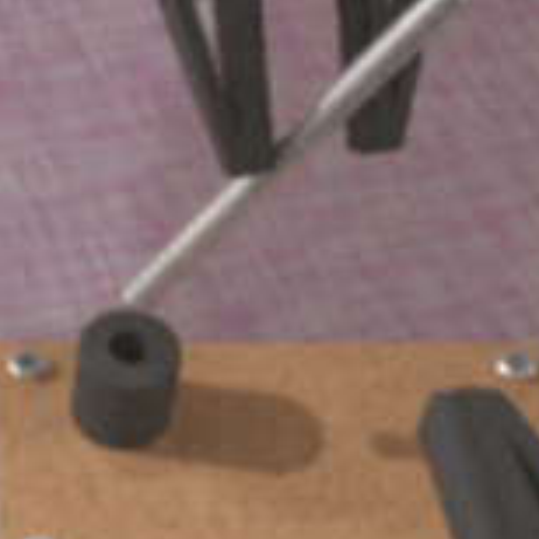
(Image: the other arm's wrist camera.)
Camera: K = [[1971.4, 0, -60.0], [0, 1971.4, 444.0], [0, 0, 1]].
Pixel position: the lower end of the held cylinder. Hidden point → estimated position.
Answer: (132, 302)
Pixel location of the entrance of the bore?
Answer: (130, 347)
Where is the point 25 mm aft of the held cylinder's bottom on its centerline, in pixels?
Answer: (250, 187)
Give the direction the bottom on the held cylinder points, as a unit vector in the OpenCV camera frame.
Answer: [-0.57, 0.57, 0.59]
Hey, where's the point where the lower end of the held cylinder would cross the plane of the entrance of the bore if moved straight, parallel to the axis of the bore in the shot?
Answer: (126, 344)
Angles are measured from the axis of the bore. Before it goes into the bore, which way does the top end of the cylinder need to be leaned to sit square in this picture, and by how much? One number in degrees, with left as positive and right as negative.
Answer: 32°
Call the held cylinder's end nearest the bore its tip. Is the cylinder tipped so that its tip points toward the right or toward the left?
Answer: Its tip points toward the left.
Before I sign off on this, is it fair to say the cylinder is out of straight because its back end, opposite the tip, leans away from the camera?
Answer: Yes
